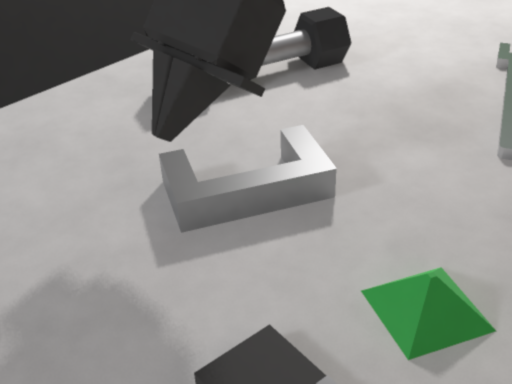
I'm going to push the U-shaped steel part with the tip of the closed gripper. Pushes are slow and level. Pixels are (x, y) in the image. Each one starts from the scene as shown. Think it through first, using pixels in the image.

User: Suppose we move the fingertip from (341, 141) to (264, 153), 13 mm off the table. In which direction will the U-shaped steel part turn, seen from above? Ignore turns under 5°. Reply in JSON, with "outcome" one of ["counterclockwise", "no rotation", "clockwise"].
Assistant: Center of mass: (249, 181)
Looking along the push, its line passes 32 mm right of the center of mass.
Pushing on the right turns it counterclockwise.
Answer: {"outcome": "counterclockwise"}

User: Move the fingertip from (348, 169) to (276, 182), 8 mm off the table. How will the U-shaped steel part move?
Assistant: Center of mass: (249, 181)
Looking along the push, its line passes 1 mm left of the center of mass.
That leaves almost no lever to turn it.
Answer: It slides along with almost no turn.

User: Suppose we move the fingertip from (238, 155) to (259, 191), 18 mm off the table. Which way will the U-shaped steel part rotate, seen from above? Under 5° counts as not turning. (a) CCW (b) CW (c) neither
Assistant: Center of mass: (249, 181)
Looking along the push, its line passes 1 mm left of the center of mass.
That leaves almost no lever to turn it.
Answer: c
